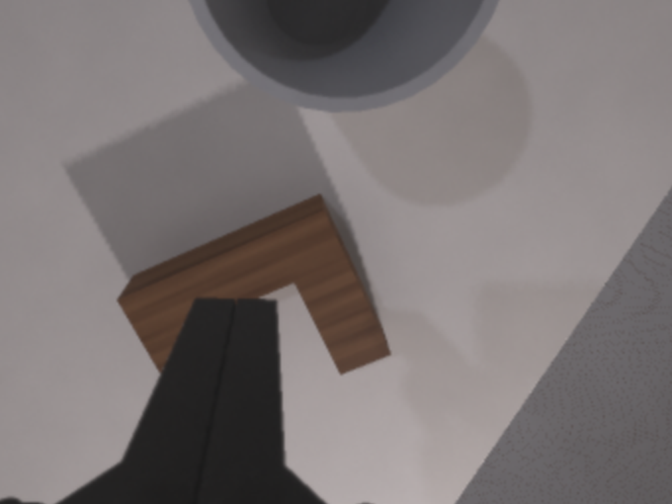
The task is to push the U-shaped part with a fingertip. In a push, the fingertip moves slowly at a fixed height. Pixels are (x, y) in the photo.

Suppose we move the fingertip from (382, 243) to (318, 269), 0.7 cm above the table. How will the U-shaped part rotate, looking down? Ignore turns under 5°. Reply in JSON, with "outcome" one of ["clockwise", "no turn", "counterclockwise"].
{"outcome": "no turn"}

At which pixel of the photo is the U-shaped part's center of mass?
(252, 302)

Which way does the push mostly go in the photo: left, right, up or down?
left
